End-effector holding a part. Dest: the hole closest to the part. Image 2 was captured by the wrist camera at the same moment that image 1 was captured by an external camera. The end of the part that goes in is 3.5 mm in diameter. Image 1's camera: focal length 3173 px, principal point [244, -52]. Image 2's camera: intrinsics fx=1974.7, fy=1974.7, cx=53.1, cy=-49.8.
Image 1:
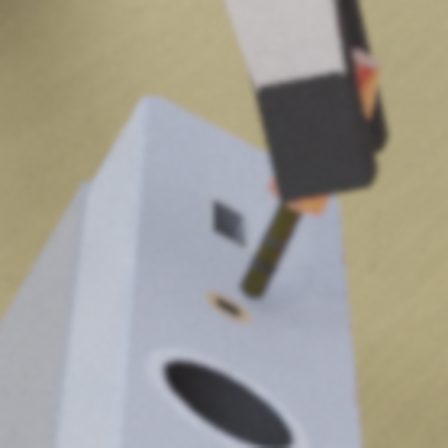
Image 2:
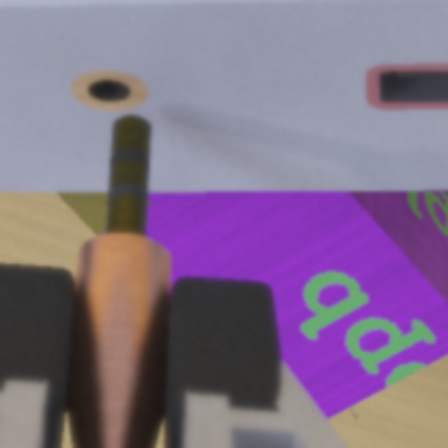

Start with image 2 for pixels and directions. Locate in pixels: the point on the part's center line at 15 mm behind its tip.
[123, 269]
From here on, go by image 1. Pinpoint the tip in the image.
[249, 295]
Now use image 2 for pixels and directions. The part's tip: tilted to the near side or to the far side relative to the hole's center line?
Far side
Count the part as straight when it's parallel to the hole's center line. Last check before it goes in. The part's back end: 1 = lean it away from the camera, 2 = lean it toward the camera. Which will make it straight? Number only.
1
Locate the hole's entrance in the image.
[109, 90]
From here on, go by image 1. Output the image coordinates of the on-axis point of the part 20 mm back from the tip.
[315, 157]
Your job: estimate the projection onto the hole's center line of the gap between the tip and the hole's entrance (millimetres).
2.1
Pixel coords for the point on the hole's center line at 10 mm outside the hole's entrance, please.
[268, 243]
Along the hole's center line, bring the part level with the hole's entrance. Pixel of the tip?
[241, 308]
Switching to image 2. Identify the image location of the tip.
[132, 122]
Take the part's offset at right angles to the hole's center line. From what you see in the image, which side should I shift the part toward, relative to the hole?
The left
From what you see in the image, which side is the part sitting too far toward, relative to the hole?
The right
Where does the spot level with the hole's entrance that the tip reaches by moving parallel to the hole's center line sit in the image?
[133, 101]
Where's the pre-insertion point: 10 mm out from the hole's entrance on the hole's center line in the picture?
[102, 191]
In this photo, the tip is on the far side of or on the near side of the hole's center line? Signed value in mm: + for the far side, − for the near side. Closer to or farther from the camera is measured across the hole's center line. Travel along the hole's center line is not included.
1.5
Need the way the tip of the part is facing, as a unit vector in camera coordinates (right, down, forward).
[0.07, -0.75, 0.65]
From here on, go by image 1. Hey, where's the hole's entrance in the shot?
[228, 307]
